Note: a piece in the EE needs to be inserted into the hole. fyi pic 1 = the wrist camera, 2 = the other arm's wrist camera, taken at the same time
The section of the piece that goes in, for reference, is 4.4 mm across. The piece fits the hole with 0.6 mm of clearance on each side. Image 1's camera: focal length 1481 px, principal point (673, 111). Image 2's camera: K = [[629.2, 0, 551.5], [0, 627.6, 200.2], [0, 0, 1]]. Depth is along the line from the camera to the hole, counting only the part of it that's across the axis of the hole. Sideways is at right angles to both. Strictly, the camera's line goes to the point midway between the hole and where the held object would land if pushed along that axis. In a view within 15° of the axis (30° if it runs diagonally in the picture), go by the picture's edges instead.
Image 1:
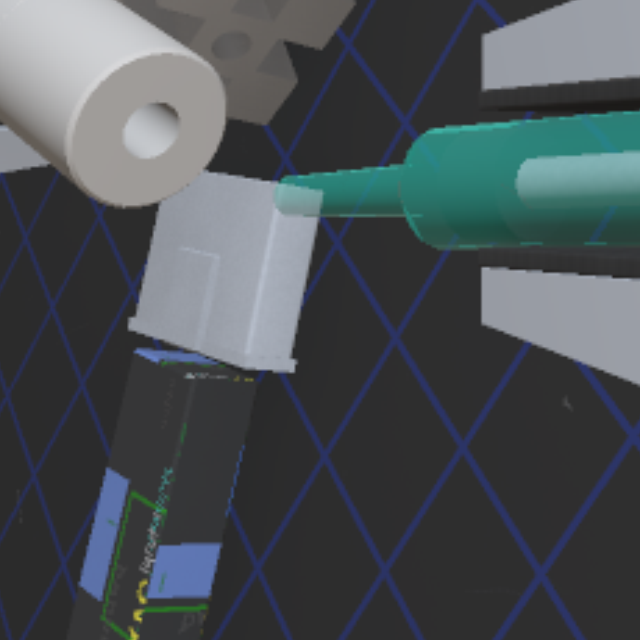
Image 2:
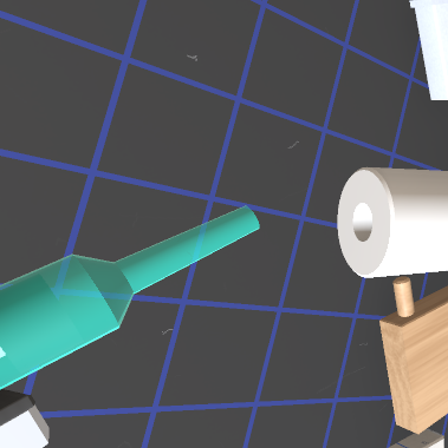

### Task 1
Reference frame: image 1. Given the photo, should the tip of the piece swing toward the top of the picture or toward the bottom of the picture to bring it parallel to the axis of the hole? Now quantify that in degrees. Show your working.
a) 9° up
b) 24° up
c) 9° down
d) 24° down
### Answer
Tip at (289, 196)
30 mm back along its center line: (548, 182)
If it were straight, that would be at (510, 357)
The difference has a component of 161.0 px toward the top of the picture
At about 13.16 px/mm, that's 161.0 / 13.16 = 12.2 mm
Its tail end leans asin(12.2 / 30) = 24° that way, so its tip points toward the bottom of the picture
Answer: b

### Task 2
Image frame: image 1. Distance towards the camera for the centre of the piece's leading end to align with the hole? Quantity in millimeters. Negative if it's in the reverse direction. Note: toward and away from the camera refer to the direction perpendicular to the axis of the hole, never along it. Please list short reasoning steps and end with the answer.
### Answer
Image 1: tip at (289, 196), hole at (151, 130)
Image 2: tip at (252, 217), hole at (362, 222)
Let g be the gap along the axis, d the offset away from image 1's camera, and s the offset downward in image 1
s ≈ -2.5 mm
In image 1 it looks 12.6 mm out along the axis: 0.62 g + 0.79 d + 0.01 s = 12.6
In image 2 it looks 14.2 mm out along the axis: 0.88 g + 0.42 d - 0.24 s = 14.2
Solving: g = 12.5 mm, d = 6.2 mm
Answer: 6.2

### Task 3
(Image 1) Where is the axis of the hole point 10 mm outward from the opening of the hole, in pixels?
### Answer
(211, 175)

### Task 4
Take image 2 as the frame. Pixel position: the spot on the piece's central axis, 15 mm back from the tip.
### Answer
(132, 273)

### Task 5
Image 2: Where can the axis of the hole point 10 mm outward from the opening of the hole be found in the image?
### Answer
(291, 223)

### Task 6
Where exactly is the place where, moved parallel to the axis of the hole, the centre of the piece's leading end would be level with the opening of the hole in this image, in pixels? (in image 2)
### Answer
(339, 216)

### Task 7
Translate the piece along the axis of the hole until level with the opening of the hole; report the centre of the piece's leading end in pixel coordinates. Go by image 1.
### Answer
(214, 141)

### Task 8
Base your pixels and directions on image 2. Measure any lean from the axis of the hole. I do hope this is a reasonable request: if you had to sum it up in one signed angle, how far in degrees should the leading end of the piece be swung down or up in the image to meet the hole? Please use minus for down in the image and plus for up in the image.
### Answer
-26°

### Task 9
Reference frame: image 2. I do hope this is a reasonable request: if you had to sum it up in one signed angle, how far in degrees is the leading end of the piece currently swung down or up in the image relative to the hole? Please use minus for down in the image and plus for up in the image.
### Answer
+26°
